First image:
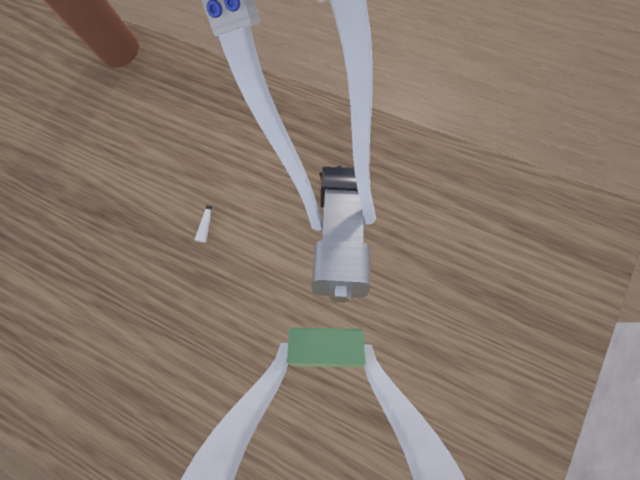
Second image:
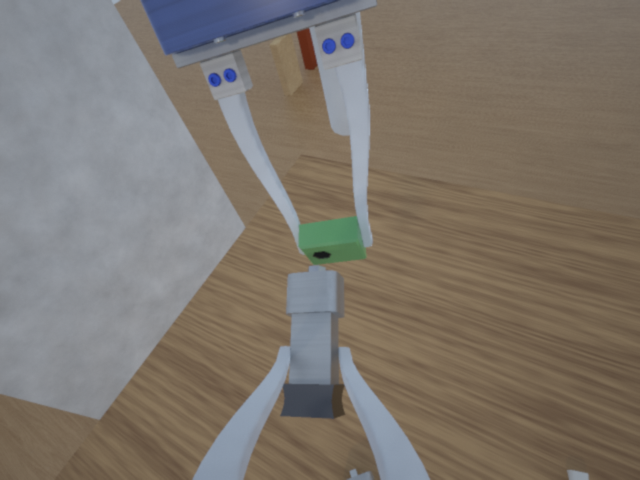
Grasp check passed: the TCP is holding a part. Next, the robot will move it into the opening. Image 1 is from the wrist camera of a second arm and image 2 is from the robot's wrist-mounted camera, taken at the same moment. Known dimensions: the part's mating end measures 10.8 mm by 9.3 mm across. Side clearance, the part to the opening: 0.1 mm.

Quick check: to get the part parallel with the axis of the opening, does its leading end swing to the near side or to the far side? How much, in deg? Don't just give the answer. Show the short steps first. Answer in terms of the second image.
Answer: If it were straight, the part would be seen about 67° from end-on
It's seen about 72° from end-on
Its tail end leans 72 - 67 = 5° to the far side, so its leading end points to the near side
So: 5 degrees to the far side

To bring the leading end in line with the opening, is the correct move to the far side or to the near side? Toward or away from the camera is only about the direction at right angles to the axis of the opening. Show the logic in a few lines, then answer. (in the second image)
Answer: The second image: leading end at (316, 268), opening at (321, 255)
The first image: leading end at (340, 299), opening at (340, 331)
Let g be the gap along the axis, d the offset away from the second image's camera, and s the offset to the right in the second image
s ≈ -3.1 mm
In the second image it looks 7.1 mm out along the axis: 0.9 g + 0.43 d = 7.1
In the first image it looks 15.1 mm out along the axis: 0.99 g - 0.14 d - 0.04 s = 15.1
Solving: g = 13.5 mm, d = -11.7 mm
So: Far side

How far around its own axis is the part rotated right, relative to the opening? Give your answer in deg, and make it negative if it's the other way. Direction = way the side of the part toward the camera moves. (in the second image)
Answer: -1

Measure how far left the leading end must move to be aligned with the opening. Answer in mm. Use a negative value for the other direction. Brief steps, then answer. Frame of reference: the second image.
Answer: Leading end at (316, 268), opening at (321, 255)
Gap along the axis ≈ 13.5 mm
Pushed straight in, it lands at (316, 246)
Its miss has a component of 5.3 px left
Scale that way ≈ 1.7 px/mm
Offset = 5.3 / 1.7 = 3.1 mm
So: -3.1
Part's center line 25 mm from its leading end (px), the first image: (341, 253)
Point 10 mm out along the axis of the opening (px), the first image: (340, 312)
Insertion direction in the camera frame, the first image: [-0.02, 0.92, -0.38]
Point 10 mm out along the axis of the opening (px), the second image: (321, 270)
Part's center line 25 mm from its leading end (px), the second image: (315, 313)
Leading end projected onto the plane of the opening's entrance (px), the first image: (340, 327)

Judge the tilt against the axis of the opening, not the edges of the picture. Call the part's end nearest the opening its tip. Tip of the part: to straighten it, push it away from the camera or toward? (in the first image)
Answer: Away

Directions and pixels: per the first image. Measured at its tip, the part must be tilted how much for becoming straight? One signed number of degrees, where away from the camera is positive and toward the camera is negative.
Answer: +5°
